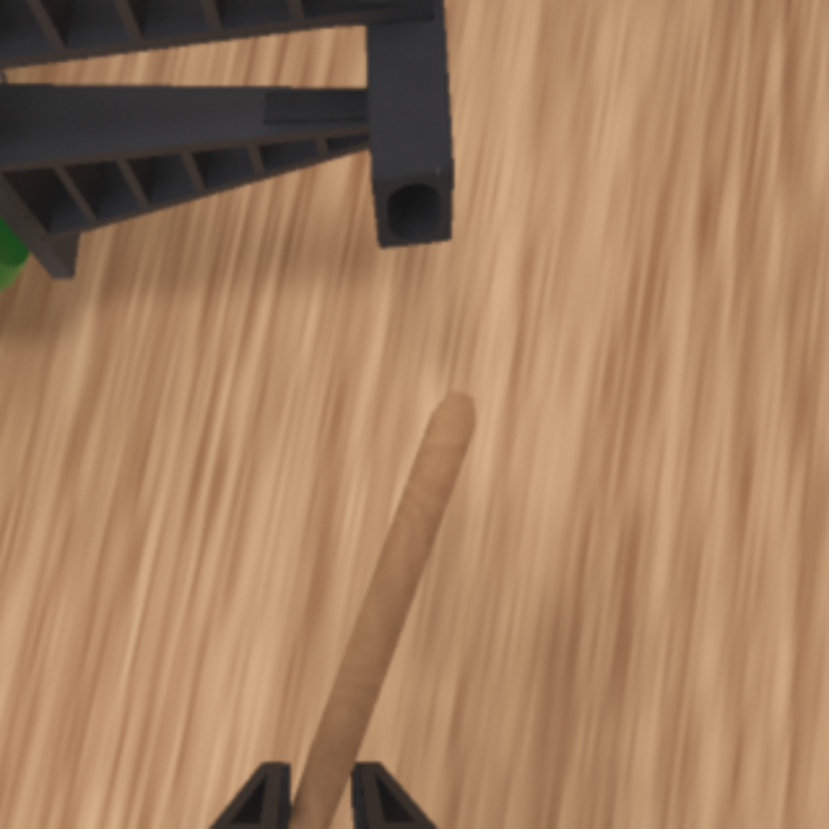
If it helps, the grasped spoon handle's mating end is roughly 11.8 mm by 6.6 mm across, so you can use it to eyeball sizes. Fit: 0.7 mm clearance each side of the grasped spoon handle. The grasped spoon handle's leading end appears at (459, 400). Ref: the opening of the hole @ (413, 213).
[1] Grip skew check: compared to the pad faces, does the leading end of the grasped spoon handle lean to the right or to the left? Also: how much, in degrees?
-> Right, 21°
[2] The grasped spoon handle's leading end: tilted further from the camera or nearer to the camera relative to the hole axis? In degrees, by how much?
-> Nearer, 2°
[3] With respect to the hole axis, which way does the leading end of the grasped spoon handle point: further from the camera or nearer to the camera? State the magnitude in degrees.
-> Nearer, 2°
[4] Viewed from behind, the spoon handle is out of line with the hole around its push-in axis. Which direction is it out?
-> Clockwise
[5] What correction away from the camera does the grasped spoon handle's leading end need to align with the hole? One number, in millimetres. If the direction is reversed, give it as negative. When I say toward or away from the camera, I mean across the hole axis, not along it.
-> -2
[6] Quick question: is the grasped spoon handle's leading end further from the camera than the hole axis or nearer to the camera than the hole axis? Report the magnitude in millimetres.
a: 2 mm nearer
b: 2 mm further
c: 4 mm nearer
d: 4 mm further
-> b
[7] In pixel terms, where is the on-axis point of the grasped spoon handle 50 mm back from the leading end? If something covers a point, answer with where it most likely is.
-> (344, 721)
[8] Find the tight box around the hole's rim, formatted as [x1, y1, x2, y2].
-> [387, 183, 440, 239]
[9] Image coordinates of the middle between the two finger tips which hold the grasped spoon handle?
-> (320, 779)
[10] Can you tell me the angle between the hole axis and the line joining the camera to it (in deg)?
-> 54°
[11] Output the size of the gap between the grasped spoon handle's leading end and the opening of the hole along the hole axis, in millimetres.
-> 30 mm
